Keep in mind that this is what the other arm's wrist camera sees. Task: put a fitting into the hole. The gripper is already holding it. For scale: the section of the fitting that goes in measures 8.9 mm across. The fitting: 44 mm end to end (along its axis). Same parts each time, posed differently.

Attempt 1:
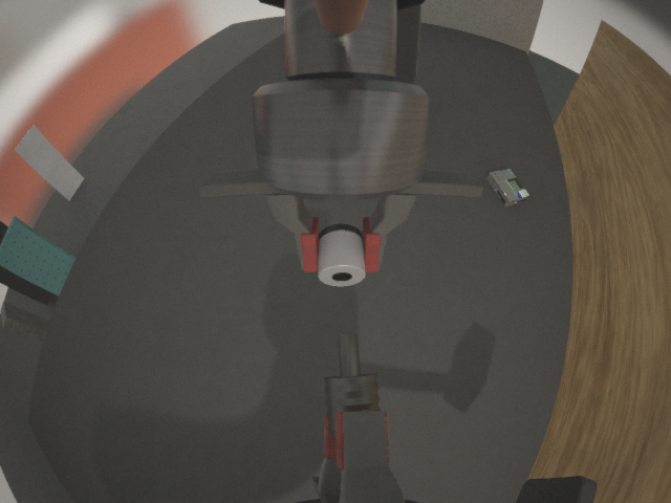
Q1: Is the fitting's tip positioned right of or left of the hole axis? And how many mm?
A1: 1.4 mm right
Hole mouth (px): (342, 277)
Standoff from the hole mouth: 28.8 mm

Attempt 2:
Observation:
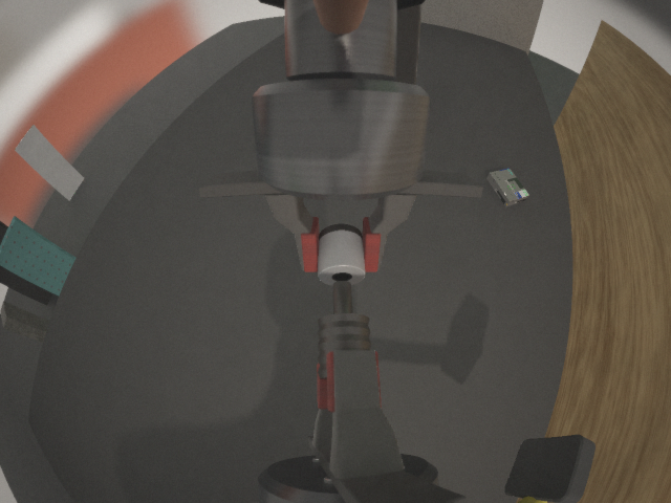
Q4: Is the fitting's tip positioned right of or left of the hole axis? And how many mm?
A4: 0.2 mm left
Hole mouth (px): (342, 277)
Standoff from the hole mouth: 3.9 mm

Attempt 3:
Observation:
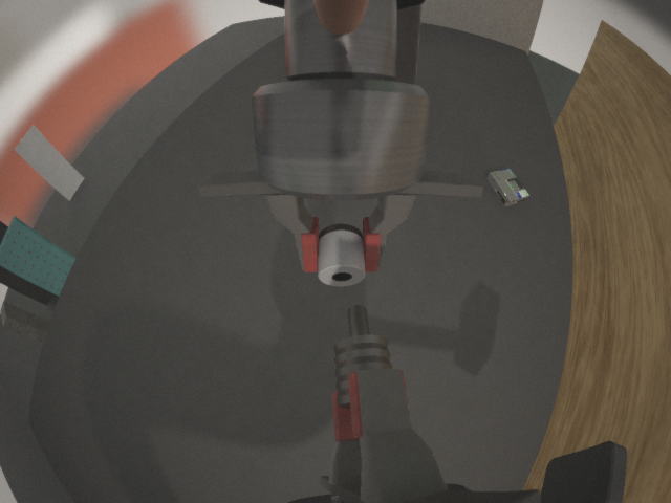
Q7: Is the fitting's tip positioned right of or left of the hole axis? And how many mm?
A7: 6.3 mm right
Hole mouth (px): (342, 277)
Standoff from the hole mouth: 16.6 mm

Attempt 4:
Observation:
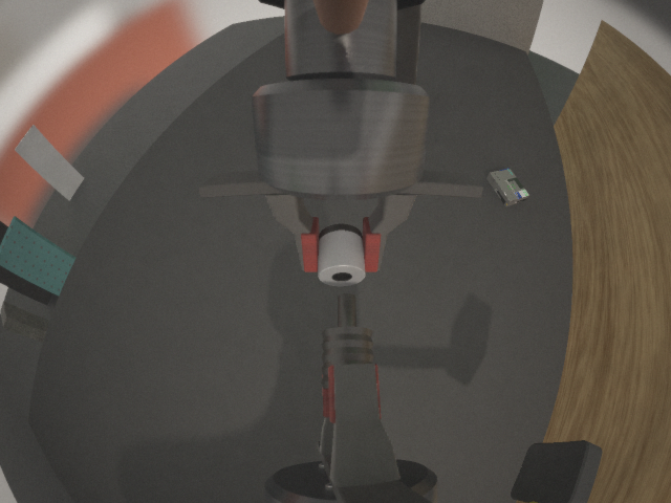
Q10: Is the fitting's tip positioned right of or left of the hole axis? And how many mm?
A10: 1.8 mm right
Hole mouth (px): (342, 277)
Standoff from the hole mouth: 8.5 mm

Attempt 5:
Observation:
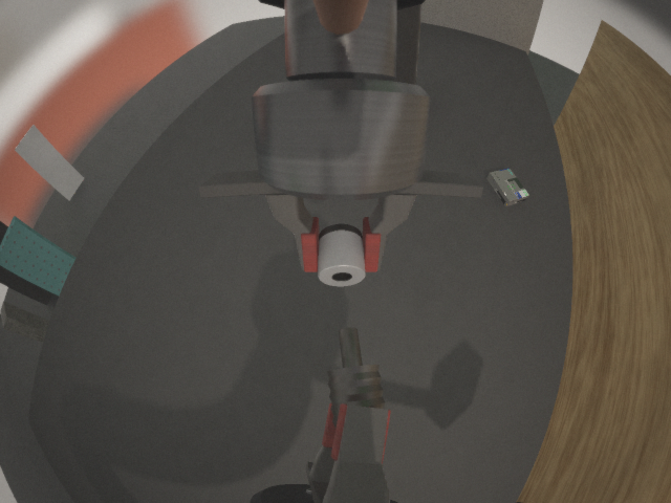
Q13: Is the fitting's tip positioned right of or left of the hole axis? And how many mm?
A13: 1.6 mm right
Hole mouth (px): (342, 277)
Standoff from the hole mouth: 25.4 mm

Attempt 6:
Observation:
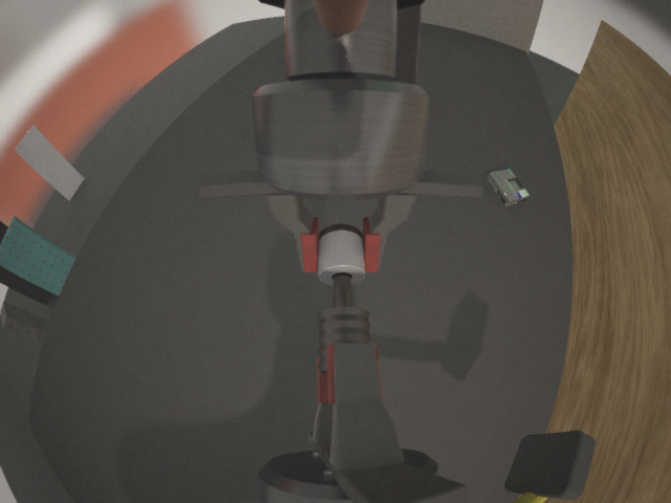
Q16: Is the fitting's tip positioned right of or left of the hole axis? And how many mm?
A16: 0.0 mm
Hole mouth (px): (342, 277)
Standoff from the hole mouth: 1.1 mm

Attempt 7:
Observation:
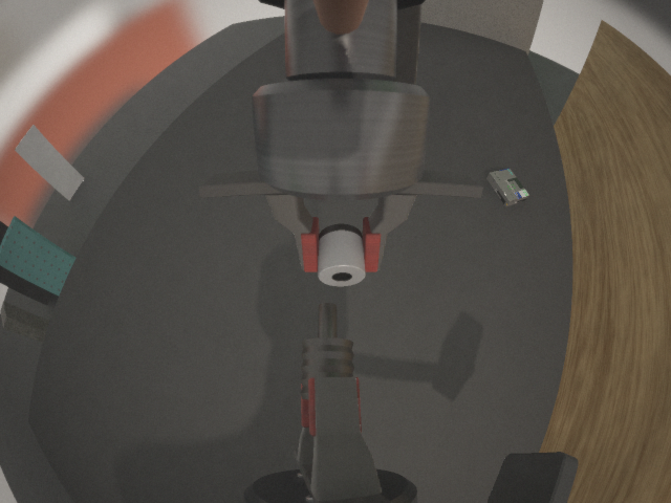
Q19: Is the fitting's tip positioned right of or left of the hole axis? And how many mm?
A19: 7.3 mm left
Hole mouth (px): (342, 277)
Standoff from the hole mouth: 13.2 mm

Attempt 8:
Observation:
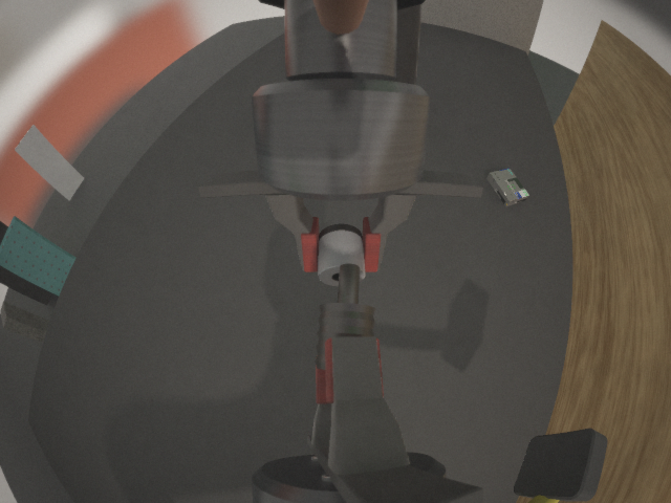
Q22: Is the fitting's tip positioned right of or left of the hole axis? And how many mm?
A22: 3.8 mm right
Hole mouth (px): (342, 277)
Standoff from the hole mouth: 1.6 mm
